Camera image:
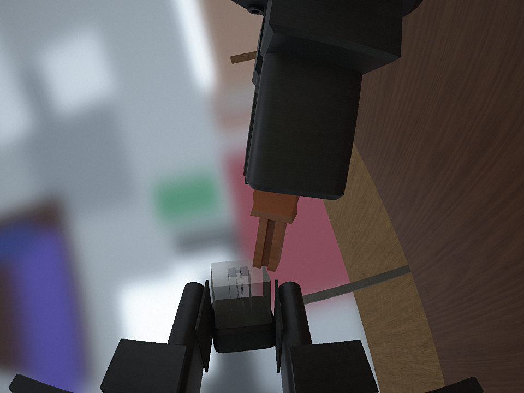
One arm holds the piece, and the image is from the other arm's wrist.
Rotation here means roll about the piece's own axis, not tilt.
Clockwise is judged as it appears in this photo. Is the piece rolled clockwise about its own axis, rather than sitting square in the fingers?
Yes
